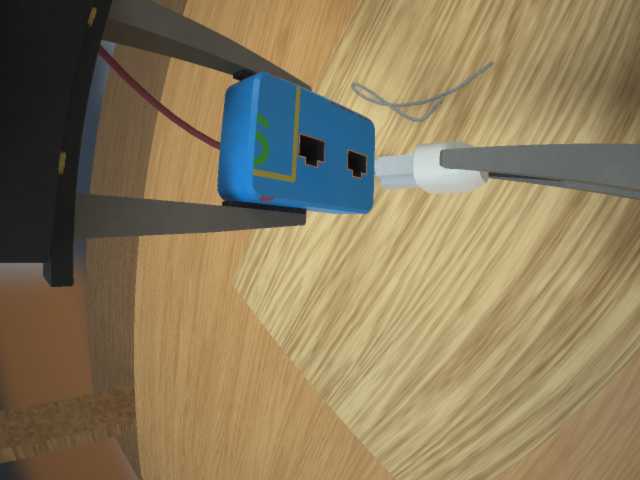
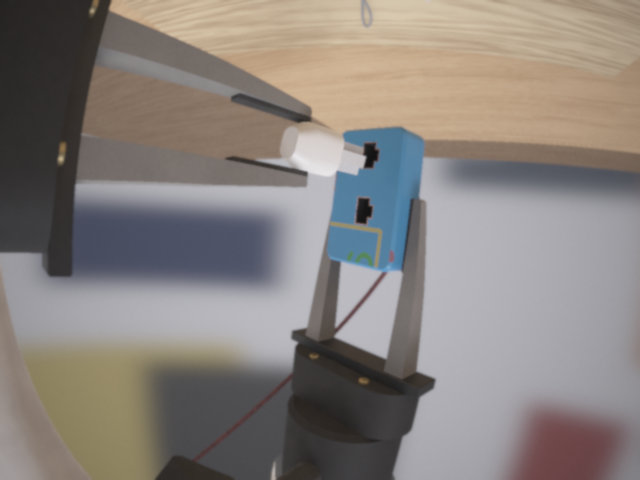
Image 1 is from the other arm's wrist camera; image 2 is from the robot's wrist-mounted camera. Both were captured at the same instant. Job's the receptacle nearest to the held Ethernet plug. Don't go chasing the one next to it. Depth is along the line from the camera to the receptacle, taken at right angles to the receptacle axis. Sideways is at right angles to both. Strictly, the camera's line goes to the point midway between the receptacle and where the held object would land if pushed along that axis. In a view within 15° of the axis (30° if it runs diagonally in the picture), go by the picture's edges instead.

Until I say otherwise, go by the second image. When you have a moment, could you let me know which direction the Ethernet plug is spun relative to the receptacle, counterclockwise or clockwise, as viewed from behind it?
Clockwise
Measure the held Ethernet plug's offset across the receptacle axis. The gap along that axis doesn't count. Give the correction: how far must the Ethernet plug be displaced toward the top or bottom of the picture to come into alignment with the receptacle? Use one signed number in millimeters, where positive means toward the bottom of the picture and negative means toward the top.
-3.9 mm
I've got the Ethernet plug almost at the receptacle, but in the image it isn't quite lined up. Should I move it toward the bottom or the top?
top
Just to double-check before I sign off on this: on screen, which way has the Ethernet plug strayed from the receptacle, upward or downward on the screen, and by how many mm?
Downward, 3.9 mm
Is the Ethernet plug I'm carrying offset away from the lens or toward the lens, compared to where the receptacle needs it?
It's offset toward the lens.
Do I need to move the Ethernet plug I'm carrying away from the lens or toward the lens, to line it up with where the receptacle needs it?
I need to move it away from the lens.
